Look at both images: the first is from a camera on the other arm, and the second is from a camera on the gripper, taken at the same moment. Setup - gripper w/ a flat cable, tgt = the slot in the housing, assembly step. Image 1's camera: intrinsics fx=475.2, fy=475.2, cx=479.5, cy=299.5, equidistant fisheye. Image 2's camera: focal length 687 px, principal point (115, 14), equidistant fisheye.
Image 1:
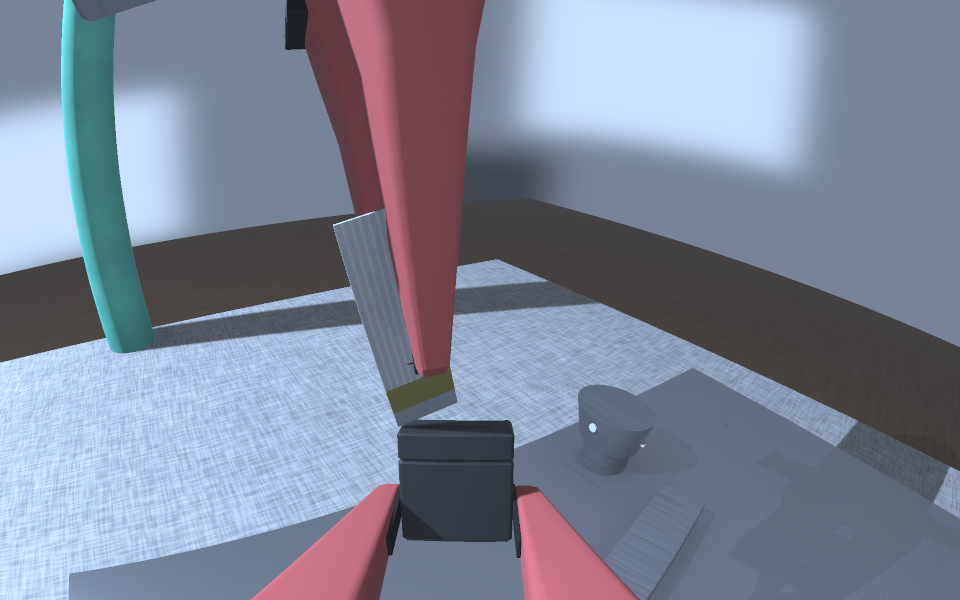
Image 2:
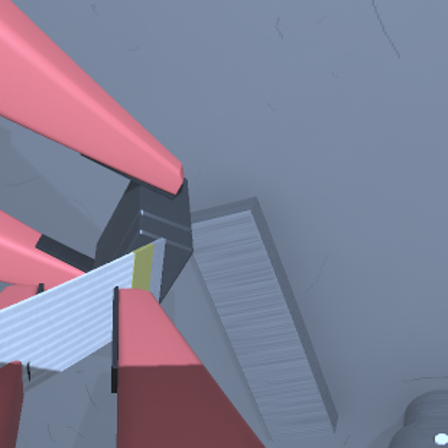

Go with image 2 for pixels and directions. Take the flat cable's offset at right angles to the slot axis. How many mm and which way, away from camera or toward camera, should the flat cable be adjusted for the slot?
4.7 mm away from the camera.
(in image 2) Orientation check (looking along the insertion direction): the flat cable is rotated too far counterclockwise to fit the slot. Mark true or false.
True
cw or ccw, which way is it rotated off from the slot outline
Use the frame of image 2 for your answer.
ccw
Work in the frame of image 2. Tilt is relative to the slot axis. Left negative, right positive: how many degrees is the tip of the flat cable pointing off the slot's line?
27.4°
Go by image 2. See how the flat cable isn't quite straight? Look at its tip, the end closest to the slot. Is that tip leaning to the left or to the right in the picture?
Right
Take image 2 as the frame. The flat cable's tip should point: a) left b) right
a
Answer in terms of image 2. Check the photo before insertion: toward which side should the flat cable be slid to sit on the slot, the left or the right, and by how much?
The left, 3.4 mm
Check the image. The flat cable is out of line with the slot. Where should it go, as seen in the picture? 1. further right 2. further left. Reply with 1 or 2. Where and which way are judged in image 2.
2
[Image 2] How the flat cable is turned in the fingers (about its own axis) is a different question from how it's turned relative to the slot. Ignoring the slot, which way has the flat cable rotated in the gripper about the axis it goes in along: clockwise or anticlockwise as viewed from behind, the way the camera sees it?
clockwise
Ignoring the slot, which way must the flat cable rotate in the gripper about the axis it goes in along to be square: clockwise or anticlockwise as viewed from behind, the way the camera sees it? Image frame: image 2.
anticlockwise
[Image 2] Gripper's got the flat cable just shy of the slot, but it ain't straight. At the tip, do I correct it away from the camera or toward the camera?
Toward
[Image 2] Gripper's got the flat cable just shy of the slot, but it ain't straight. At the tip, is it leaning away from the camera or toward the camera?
Away
